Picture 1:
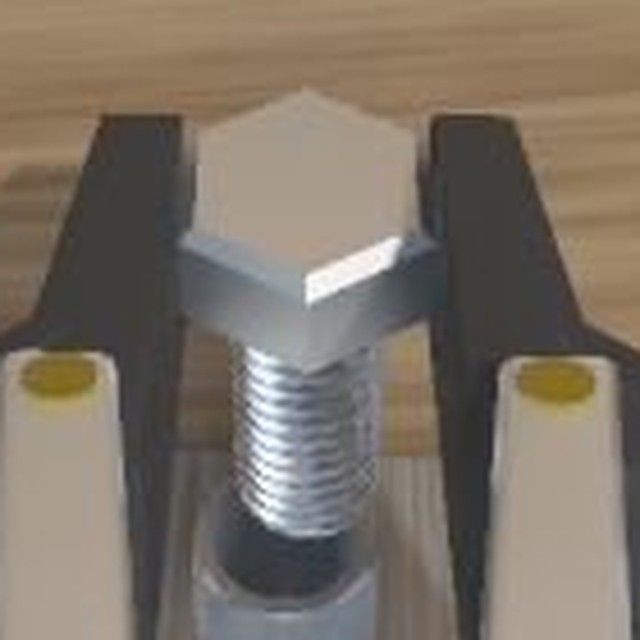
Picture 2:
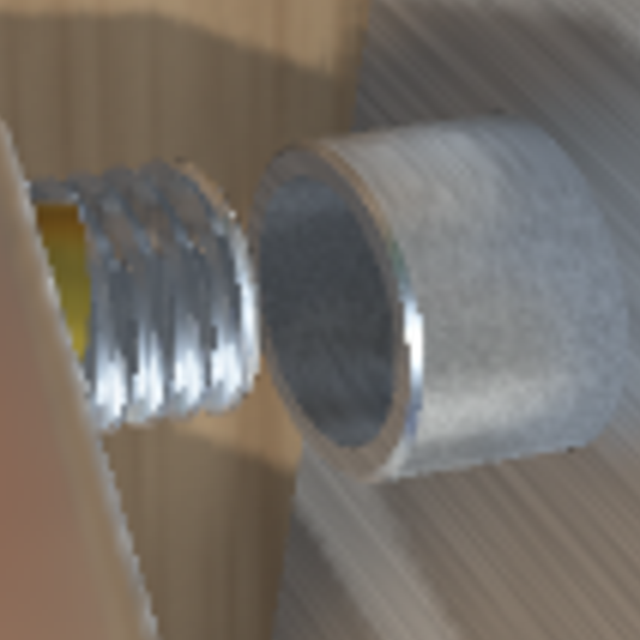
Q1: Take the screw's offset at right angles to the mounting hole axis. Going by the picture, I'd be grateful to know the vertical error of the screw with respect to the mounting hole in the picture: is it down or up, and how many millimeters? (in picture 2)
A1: Up, 2.0 mm
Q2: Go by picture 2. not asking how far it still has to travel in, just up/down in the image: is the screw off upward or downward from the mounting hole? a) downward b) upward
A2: b
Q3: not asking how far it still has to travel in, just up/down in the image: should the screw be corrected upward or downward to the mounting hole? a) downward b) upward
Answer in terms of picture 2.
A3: a
